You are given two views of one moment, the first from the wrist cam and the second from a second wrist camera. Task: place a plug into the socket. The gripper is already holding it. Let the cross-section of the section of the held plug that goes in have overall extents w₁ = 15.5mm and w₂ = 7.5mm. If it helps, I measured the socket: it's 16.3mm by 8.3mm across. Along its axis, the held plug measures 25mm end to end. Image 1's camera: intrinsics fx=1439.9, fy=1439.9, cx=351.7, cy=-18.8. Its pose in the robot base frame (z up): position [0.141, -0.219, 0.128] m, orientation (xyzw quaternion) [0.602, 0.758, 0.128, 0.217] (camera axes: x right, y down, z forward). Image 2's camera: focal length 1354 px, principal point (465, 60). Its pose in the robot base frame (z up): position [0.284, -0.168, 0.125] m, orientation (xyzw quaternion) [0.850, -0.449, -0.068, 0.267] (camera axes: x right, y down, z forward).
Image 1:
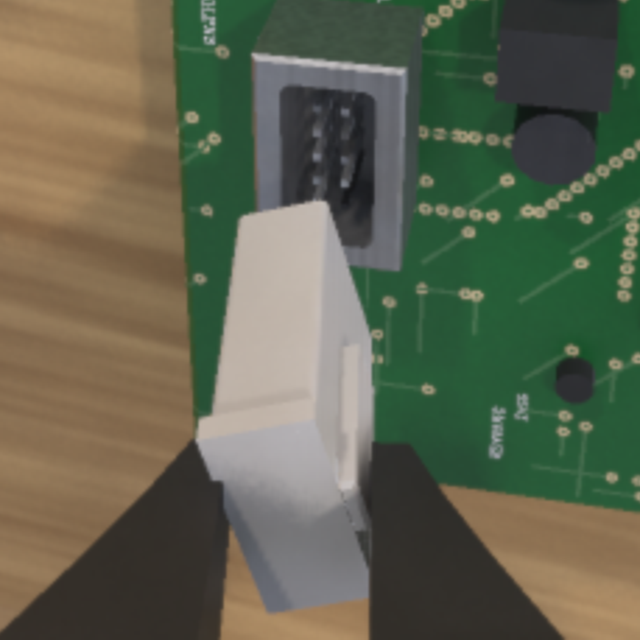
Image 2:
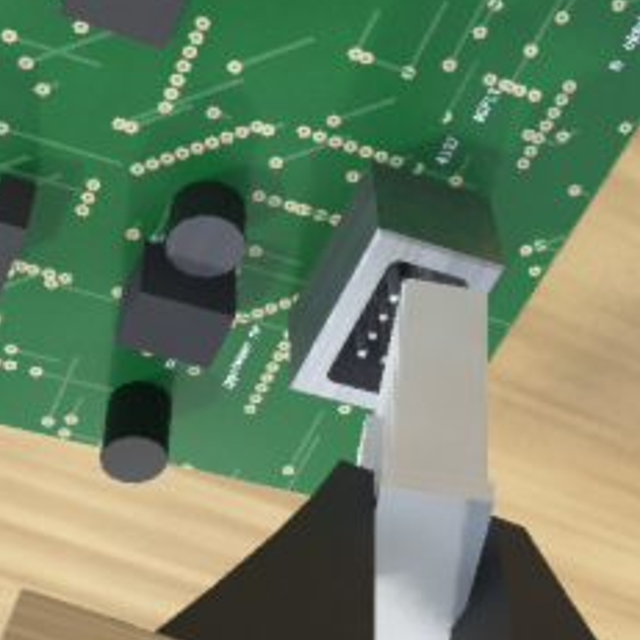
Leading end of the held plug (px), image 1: (306, 279)
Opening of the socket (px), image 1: (327, 168)
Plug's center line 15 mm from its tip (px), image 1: (297, 410)
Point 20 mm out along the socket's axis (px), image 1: (276, 321)
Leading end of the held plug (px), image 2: (430, 351)
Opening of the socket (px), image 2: (396, 331)
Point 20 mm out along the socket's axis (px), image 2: (415, 495)
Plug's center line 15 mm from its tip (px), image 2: (423, 474)
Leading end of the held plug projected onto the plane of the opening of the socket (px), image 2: (421, 290)
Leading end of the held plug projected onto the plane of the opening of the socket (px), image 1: (325, 219)
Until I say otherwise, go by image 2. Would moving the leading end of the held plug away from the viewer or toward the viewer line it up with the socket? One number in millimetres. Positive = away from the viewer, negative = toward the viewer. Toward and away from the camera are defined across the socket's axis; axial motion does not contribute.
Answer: 5
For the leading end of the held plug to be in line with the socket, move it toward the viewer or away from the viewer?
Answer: Away
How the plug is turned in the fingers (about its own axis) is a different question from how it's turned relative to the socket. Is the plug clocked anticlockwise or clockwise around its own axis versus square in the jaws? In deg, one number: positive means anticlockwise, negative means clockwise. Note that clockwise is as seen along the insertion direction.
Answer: 15
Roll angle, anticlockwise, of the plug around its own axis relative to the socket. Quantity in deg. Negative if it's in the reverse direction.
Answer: 15
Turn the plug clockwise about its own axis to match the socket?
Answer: Yes
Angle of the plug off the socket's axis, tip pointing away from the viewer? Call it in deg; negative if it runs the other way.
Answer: 4
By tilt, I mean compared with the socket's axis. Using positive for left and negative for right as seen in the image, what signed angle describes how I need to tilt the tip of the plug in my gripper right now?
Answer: 8°
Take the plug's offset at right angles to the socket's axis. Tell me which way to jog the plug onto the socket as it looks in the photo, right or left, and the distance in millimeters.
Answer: Left, 3 millimeters
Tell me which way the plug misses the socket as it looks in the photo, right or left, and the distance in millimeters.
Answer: Right, 3 millimeters
